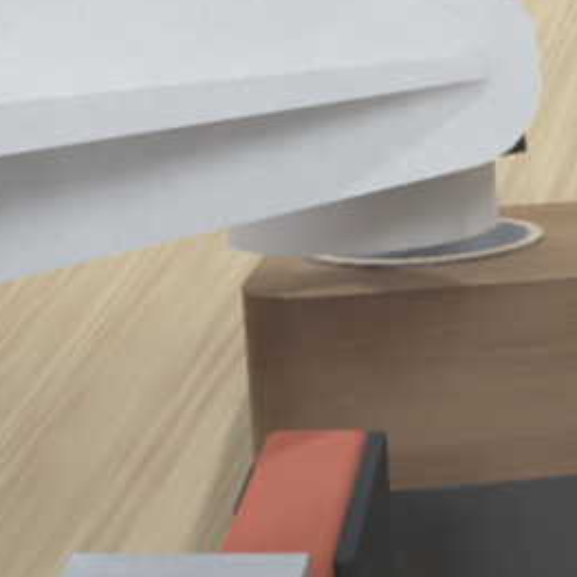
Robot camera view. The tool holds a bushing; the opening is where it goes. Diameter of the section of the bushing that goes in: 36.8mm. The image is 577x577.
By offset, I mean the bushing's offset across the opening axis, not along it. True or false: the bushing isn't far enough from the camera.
True
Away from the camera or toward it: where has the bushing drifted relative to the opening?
Toward it
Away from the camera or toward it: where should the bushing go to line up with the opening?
Away from it
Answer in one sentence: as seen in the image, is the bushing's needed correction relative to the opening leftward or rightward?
Its needed correction is rightward.
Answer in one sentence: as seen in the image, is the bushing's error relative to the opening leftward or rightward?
Its error is leftward.
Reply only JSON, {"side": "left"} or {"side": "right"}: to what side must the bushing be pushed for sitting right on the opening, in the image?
{"side": "right"}
